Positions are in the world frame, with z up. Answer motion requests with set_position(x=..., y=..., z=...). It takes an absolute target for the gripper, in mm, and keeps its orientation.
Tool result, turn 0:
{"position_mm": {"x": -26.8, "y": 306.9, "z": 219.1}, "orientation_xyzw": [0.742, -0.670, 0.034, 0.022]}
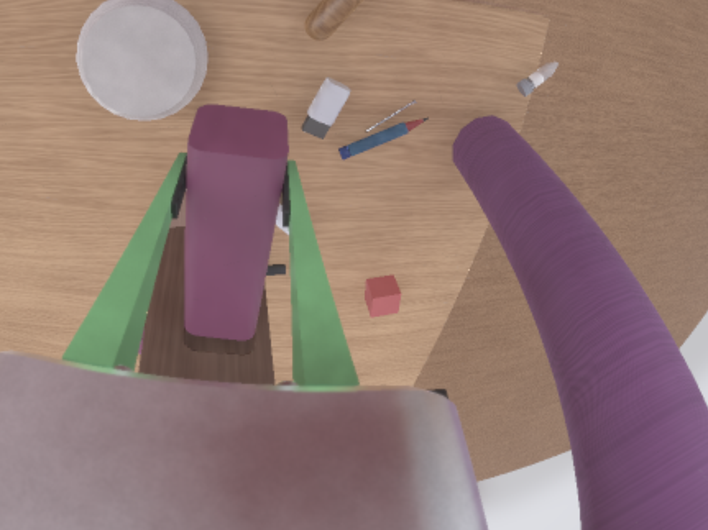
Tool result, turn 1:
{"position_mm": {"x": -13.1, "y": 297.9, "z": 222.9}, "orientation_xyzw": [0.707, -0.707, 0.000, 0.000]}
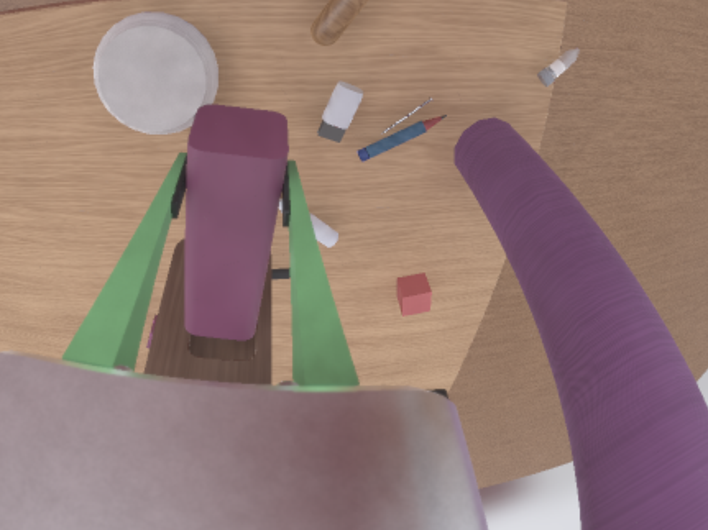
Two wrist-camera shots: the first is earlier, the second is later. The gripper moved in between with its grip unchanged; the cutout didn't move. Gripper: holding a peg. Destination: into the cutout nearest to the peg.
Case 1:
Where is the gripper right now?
{"x": -13.1, "y": 297.9, "z": 222.9}
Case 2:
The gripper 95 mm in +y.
set_position(x=-13.1, y=392.9, z=222.9)
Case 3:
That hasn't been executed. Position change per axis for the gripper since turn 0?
{"x": 13.7, "y": -9.0, "z": 3.8}
